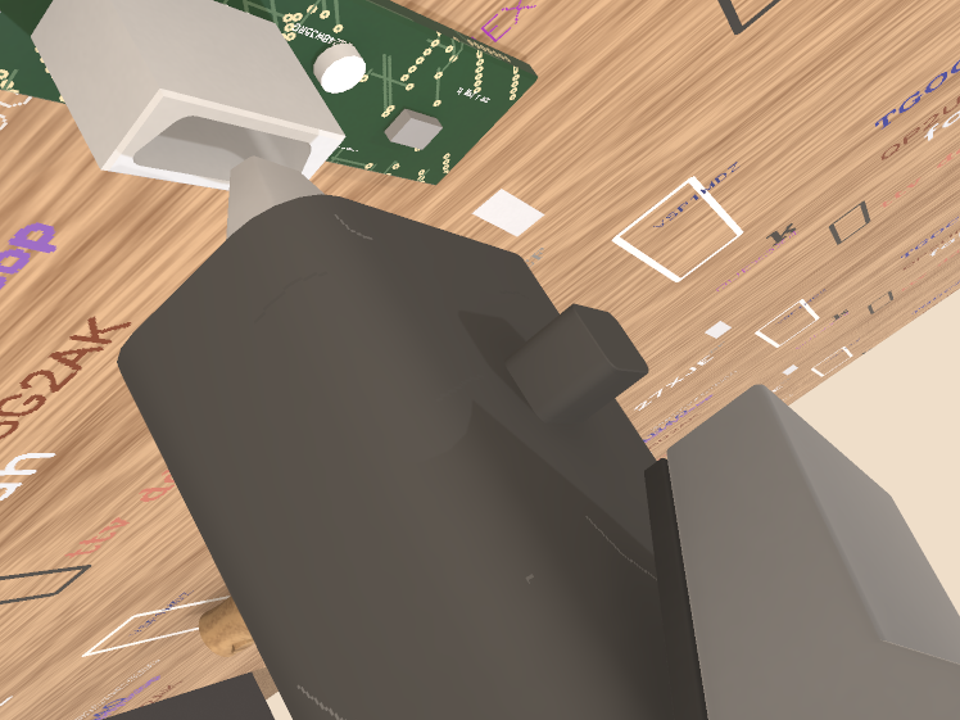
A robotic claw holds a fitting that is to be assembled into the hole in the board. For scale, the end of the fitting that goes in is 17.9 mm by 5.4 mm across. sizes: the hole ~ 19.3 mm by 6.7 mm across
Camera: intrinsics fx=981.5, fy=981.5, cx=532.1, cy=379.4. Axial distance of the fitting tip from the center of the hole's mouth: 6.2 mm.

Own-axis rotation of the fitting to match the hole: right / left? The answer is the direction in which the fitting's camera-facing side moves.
Left
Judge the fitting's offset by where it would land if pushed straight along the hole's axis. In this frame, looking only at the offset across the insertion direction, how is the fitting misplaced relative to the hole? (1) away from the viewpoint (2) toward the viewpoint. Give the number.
2
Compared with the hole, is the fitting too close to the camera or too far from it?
Too close
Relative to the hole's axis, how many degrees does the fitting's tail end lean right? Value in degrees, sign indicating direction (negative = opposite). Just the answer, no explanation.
0
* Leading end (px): (268, 172)
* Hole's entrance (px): (234, 154)
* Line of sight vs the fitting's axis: 56 degrees
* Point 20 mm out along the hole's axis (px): (333, 324)
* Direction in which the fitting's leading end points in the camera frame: [-0.52, -0.81, 0.27]
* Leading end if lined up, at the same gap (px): (264, 205)
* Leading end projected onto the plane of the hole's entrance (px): (238, 120)
